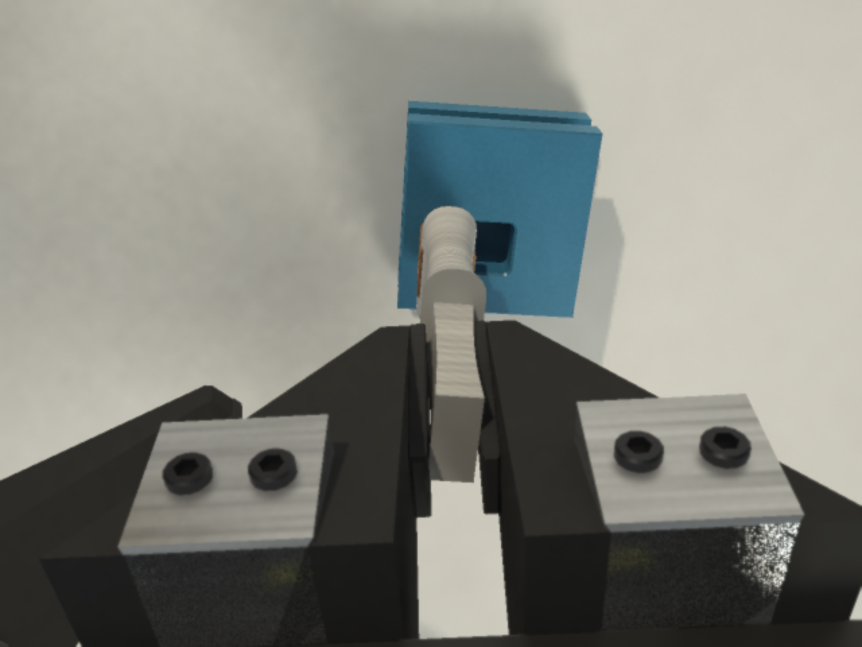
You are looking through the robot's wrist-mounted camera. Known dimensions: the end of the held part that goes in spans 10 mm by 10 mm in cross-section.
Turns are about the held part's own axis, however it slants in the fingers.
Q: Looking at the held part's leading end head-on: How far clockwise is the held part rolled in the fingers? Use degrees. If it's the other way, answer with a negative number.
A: -8

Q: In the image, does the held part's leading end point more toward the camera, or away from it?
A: Away

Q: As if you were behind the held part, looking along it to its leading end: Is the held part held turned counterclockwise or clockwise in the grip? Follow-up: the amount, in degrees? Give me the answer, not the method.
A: Clockwise, 8°

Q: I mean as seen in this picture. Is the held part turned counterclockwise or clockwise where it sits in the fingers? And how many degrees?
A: Clockwise, 8°
